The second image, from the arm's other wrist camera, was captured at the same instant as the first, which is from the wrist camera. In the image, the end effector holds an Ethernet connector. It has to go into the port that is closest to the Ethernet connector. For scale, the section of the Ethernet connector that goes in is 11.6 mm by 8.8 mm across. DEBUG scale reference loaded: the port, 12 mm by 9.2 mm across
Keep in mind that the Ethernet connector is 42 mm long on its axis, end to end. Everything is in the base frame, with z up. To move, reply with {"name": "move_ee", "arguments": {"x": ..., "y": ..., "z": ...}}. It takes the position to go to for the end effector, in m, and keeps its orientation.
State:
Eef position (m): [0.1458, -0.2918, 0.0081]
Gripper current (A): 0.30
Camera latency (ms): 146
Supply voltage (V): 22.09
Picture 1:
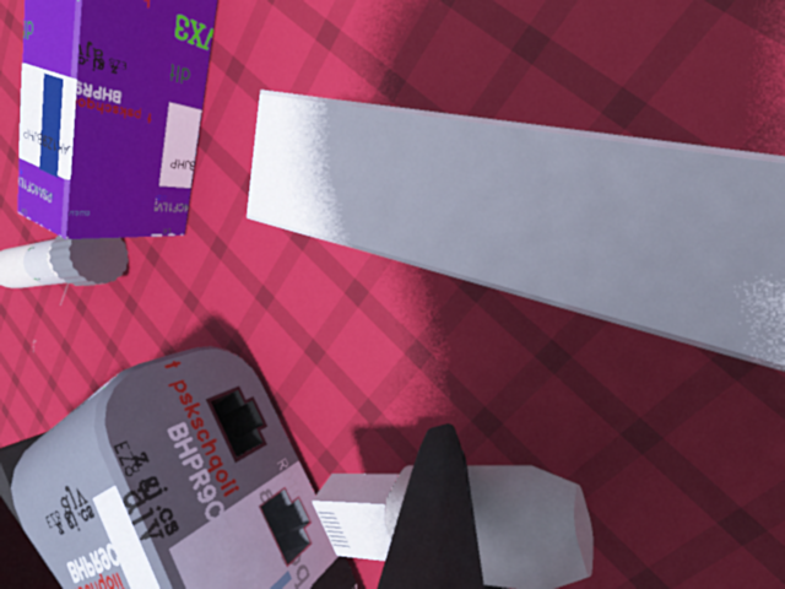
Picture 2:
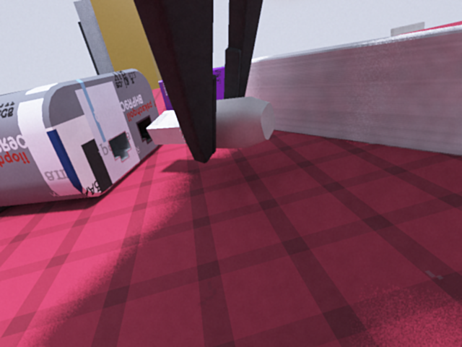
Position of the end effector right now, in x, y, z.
[0.1458, -0.2918, 0.0081]
